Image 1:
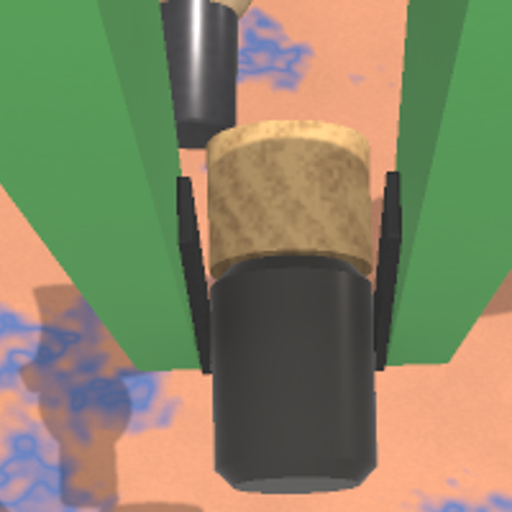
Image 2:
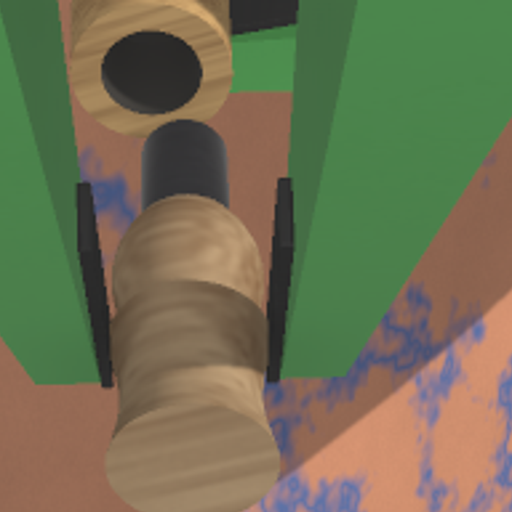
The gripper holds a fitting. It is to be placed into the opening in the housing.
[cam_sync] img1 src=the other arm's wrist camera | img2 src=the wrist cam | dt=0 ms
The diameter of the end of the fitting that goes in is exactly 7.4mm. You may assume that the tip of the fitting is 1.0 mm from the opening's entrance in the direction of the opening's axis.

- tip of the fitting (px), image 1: (191, 136)
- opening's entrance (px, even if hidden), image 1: (287, 147)
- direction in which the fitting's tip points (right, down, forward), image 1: [-0.01, 1.00, 0.00]
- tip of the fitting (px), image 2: (184, 153)
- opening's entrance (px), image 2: (151, 73)
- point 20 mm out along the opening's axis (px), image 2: (154, 243)
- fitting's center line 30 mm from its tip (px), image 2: (191, 405)
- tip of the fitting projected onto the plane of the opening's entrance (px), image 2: (184, 145)
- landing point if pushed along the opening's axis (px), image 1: (192, 148)

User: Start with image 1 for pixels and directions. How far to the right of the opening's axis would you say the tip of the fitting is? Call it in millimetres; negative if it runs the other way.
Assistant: -7.9

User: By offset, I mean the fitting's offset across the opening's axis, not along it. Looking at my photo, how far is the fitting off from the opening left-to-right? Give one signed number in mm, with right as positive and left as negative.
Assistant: -7.9 mm

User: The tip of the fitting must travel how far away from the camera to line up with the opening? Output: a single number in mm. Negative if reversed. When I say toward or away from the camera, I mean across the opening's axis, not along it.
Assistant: 0.0
